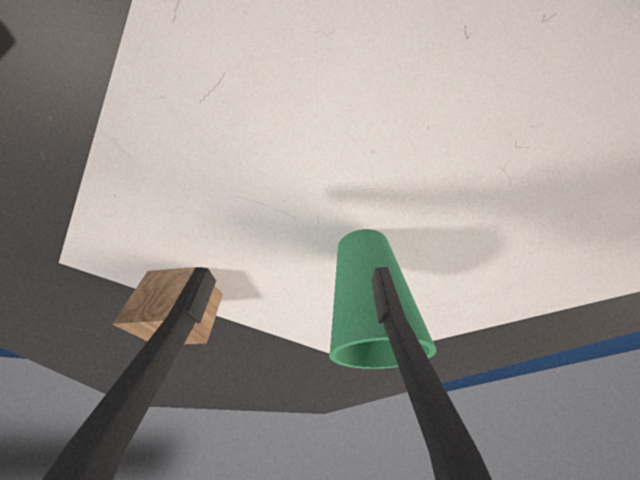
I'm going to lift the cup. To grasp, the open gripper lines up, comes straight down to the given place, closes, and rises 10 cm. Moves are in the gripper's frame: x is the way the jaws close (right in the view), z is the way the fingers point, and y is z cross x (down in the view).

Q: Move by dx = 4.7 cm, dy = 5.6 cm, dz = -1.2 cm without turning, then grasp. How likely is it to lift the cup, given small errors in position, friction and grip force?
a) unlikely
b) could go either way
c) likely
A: c

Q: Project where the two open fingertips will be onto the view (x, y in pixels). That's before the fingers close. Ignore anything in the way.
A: [316, 341] and [438, 342]

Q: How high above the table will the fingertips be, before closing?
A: 7.9 cm

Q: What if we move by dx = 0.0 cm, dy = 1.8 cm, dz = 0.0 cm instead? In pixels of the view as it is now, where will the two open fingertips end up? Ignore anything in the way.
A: [226, 293] and [367, 293]

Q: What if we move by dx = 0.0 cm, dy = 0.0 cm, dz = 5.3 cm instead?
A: [241, 203] and [359, 203]

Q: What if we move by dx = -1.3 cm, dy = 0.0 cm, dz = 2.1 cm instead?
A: [202, 240] and [342, 240]

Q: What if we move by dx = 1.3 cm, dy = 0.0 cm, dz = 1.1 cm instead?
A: [247, 254] and [396, 254]
